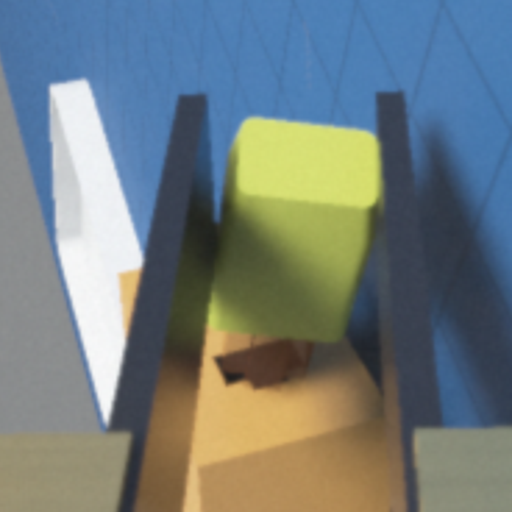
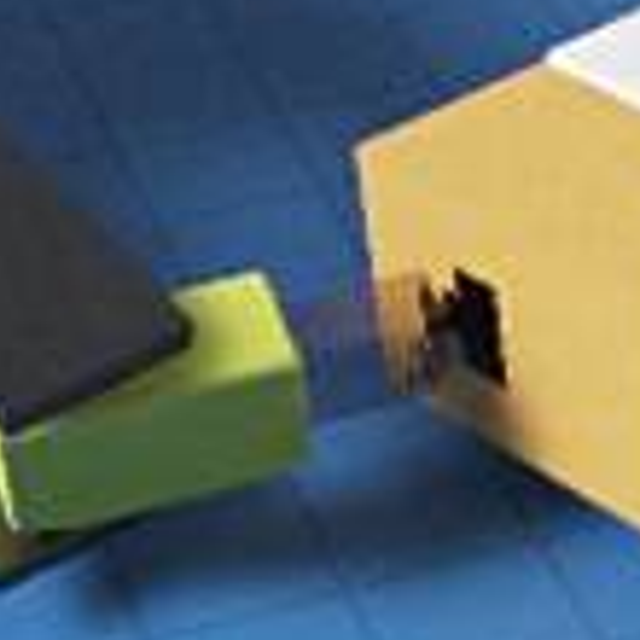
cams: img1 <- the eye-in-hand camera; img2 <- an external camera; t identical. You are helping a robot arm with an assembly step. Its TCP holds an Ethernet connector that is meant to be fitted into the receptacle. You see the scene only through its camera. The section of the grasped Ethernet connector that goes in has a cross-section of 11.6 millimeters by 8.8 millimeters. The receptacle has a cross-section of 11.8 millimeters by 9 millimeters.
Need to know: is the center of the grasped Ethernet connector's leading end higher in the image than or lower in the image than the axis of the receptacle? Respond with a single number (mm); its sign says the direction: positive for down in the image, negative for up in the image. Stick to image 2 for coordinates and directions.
-1.8
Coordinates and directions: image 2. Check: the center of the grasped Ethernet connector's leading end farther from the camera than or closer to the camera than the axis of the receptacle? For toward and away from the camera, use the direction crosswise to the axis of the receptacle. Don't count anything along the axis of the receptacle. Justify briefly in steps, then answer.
Image 2: tip at (435, 330), receptacle at (480, 327)
Image 1: tip at (263, 355), receptacle at (258, 361)
Let g be the gap along the axis, d the offset away from image 2's camera, and s the offset downward in image 2
s ≈ -1.8 mm
In image 2 it looks 4.0 mm out along the axis: 0.86 g + 0.51 d = 4.0
In image 1 it looks 0.8 mm out along the axis: 0.76 g - 0.38 d + 0.53 s = 0.8
Solving: g = 3.4 mm, d = 2.1 mm
Answer: farther
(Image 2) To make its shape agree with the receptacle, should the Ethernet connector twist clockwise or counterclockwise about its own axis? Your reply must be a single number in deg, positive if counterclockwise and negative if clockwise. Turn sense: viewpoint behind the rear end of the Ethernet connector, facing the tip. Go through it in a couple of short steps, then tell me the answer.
Across its tip, its midline runs from (421, 296) to (450, 363)
Matched to the receptacle, that would run from (422, 308) to (449, 351)
So it's rolled about 21° clockwise
Answer: 21
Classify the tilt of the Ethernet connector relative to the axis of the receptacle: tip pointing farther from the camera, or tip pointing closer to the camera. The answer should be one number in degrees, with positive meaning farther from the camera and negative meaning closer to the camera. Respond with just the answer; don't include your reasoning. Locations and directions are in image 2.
-18
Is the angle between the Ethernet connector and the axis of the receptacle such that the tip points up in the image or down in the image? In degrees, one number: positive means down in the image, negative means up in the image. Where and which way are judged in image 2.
12
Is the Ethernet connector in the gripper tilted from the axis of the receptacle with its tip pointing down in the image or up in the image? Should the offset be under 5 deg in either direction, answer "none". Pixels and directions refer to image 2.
down
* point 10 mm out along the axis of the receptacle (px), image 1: (256, 305)
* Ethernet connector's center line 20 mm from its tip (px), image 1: (282, 276)
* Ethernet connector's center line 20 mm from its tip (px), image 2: (236, 382)
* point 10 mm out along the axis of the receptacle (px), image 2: (400, 368)
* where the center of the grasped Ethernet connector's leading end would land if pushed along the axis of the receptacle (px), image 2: (462, 316)
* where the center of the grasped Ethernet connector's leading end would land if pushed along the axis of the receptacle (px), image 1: (264, 373)
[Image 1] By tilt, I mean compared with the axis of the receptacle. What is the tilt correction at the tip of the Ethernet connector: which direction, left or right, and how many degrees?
Right, 8°
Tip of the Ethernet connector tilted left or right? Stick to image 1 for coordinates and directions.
Left
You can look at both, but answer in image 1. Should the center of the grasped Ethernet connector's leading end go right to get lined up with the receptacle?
no
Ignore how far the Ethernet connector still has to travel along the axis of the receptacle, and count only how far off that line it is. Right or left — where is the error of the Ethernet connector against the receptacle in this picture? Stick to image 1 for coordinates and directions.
Right
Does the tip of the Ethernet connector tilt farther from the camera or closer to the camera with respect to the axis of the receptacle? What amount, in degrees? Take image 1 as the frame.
20 deg farther
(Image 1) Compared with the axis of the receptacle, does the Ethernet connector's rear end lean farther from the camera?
no
